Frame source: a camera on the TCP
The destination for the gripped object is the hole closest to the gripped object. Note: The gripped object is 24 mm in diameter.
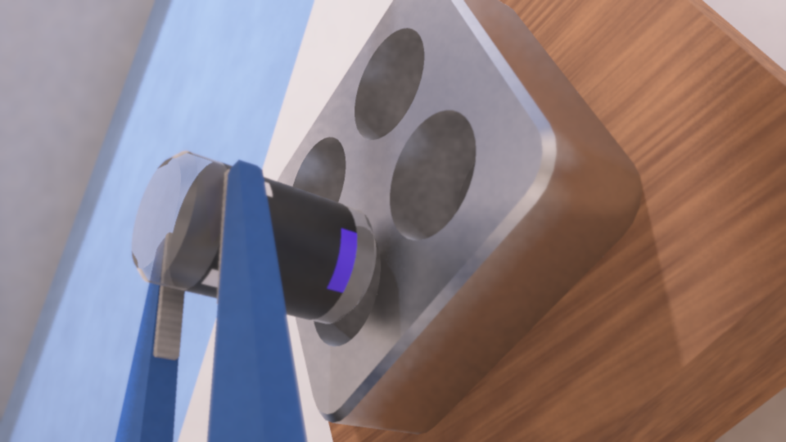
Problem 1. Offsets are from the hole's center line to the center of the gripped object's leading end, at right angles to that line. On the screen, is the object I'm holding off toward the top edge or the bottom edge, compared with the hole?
top

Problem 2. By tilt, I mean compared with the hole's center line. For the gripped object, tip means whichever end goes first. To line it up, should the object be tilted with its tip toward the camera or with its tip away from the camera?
Tilt it 1.8° with its tip toward the camera.

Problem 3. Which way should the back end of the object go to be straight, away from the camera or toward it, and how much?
Away from the camera, 1.8 degrees.

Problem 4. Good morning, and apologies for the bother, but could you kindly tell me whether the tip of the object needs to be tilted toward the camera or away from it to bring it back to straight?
Toward

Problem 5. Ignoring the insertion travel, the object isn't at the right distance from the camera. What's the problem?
It's too close to the camera.
